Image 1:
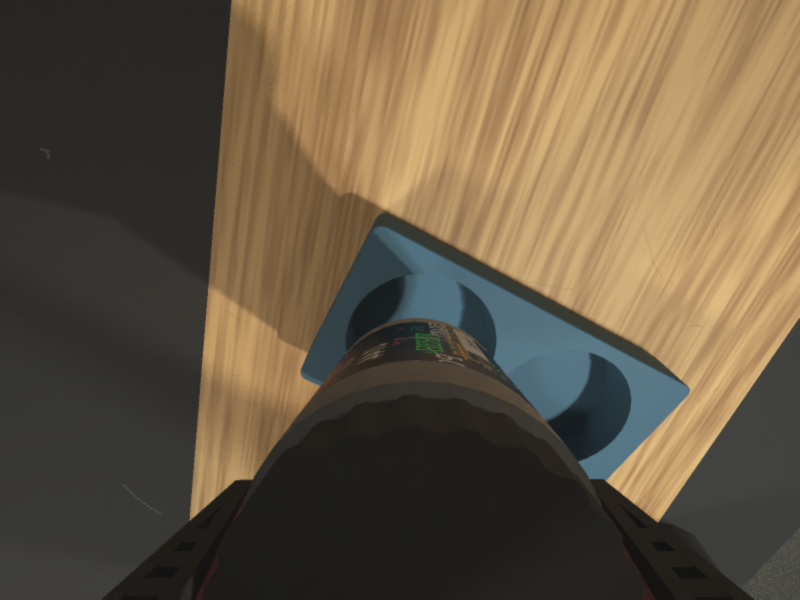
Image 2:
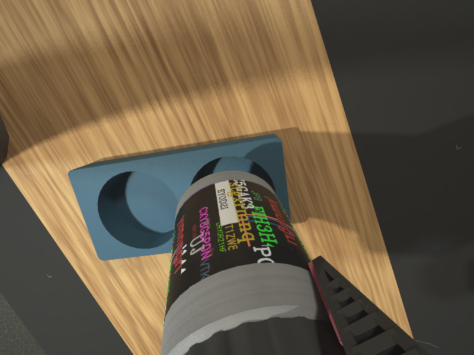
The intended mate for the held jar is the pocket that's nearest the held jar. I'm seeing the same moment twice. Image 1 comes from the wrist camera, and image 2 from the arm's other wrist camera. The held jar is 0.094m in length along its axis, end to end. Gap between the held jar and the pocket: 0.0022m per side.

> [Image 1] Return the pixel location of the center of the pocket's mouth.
(420, 345)
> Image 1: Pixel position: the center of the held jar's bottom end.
(416, 402)
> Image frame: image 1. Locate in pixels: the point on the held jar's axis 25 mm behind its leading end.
(417, 430)
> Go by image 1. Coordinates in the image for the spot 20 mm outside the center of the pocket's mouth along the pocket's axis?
(422, 369)
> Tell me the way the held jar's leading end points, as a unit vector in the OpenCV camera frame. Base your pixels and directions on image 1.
[0.03, -0.09, 1.00]
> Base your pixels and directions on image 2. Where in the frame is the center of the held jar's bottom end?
(228, 214)
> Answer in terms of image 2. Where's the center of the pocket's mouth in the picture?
(232, 199)
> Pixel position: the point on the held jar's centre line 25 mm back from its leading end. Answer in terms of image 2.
(234, 243)
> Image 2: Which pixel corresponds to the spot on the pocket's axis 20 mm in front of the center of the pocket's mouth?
(230, 209)
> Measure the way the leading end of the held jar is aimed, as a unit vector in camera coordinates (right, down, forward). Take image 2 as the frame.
[-0.15, -0.48, 0.86]
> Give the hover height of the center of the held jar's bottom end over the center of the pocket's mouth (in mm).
36.7
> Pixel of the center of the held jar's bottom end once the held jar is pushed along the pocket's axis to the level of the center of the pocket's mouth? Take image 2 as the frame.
(232, 193)
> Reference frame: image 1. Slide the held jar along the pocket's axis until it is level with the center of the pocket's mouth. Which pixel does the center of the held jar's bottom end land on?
(414, 351)
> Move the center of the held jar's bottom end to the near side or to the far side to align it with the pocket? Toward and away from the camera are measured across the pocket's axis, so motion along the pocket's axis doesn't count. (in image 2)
Far side
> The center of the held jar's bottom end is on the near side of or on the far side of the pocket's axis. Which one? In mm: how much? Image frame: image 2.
4.2 mm to the near side
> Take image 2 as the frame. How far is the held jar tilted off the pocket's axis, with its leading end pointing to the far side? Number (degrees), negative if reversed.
-11
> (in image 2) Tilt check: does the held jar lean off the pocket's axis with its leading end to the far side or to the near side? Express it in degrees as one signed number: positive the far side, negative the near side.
-11
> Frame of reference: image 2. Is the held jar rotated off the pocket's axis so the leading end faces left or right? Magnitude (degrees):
14 degrees left
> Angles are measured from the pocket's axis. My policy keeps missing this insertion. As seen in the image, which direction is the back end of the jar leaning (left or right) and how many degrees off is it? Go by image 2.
Right, 14 degrees
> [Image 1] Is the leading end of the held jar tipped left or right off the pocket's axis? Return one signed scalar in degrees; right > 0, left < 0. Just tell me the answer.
0
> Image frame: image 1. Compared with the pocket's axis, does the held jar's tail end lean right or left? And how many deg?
0 degrees
